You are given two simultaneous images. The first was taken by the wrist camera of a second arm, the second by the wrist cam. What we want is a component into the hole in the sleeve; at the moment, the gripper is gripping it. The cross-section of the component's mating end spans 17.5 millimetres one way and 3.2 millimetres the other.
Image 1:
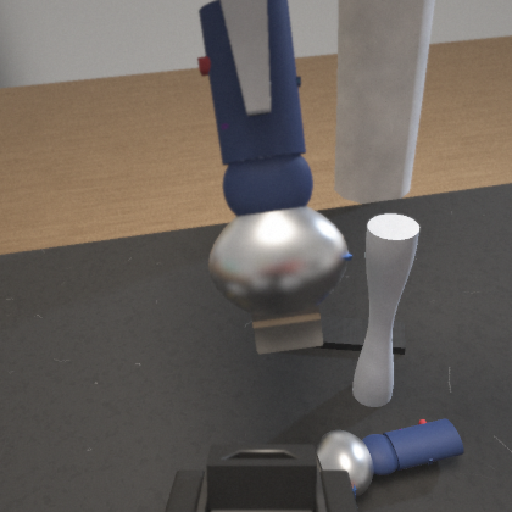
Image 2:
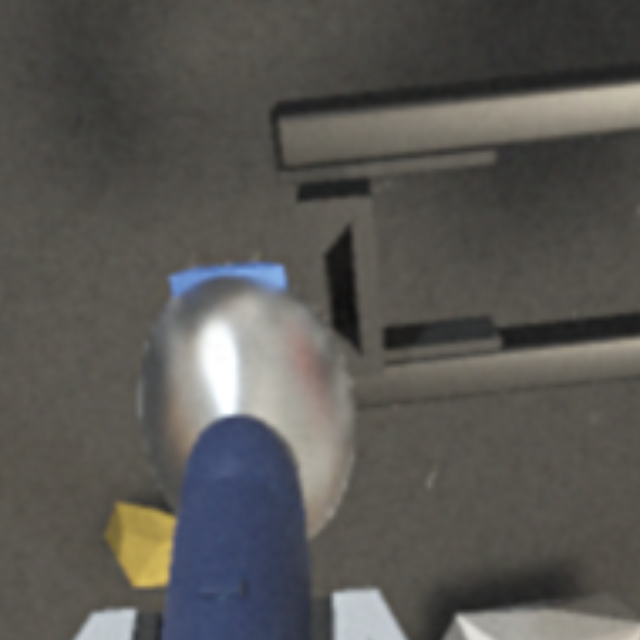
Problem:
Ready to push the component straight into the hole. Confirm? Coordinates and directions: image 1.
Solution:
Not yet. Swing the component's back end 8° right, pivoting on its tip. Move the component 7.2 mm left and 11.0 mm to the near side. Then slide it straight in.
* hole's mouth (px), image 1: [261, 454]
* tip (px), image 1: [290, 348]
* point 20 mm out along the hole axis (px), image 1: [261, 379]
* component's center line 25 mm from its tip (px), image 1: [277, 255]
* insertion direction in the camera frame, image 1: [0.00, 0.98, 0.20]
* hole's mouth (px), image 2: [341, 292]
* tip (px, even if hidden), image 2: [253, 313]
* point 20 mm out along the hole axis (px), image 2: [343, 346]
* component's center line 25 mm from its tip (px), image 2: [248, 425]
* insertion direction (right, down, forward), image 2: [-0.01, -0.53, 0.85]
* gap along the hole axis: 24.7 mm
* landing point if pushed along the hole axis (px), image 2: [261, 248]
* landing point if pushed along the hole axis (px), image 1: [289, 434]
